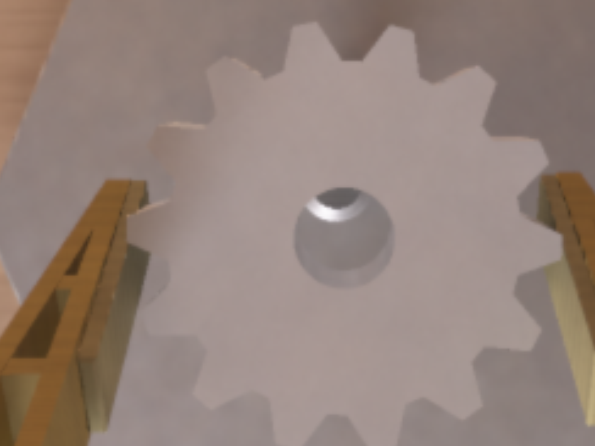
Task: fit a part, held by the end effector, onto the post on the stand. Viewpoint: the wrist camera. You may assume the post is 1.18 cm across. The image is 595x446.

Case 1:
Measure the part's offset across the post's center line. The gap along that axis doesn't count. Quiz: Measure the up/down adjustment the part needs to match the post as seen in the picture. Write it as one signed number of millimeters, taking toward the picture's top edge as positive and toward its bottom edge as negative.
+5 mm
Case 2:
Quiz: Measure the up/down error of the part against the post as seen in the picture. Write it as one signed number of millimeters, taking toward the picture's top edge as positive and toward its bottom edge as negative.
-5 mm
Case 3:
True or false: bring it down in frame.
False
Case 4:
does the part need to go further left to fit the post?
yes
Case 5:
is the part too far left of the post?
no
